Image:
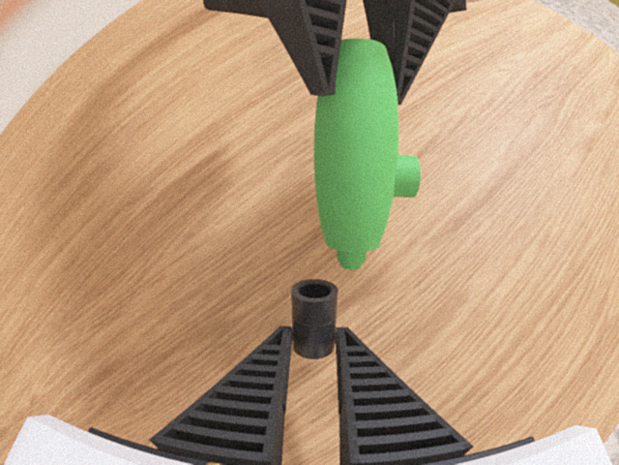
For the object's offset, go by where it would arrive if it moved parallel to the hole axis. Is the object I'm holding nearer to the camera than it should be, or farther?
It's farther than it should be.

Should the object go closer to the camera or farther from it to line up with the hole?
Closer

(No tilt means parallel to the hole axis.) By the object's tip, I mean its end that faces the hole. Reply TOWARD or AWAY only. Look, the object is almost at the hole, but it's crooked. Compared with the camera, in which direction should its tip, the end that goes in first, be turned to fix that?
AWAY

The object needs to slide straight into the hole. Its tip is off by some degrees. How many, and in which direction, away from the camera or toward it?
3 degrees, toward the camera.

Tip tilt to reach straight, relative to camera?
3° away from the camera.

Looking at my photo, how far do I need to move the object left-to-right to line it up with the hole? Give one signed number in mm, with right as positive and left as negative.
-11.7 mm

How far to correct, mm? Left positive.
11.7 mm

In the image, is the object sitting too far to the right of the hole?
Yes
